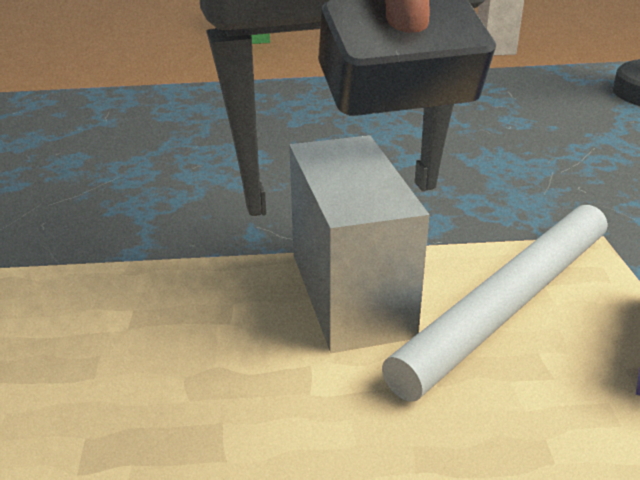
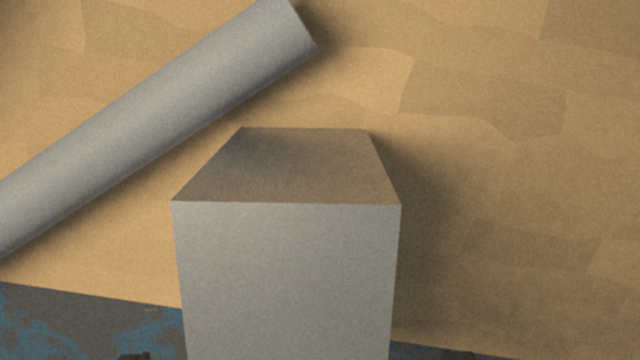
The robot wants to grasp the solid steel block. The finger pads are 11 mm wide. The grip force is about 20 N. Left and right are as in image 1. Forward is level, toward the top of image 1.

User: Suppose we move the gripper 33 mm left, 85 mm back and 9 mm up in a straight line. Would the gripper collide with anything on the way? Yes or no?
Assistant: Yes
